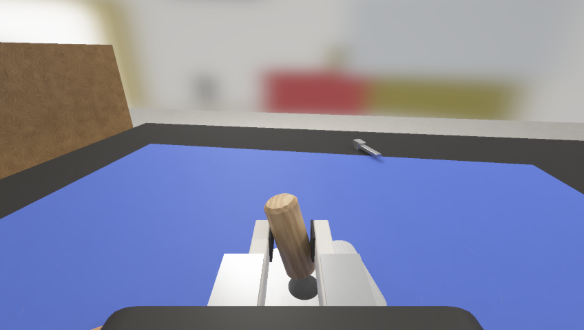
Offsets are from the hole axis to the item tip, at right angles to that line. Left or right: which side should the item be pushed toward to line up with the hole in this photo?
right
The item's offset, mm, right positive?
-2 mm
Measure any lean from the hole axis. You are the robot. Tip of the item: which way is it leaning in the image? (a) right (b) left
a
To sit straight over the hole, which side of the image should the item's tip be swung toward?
Left
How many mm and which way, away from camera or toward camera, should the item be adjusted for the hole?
4 mm away from the camera.
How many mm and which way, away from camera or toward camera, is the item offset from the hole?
4 mm toward the camera.
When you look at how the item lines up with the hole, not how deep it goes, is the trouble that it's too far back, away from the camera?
No
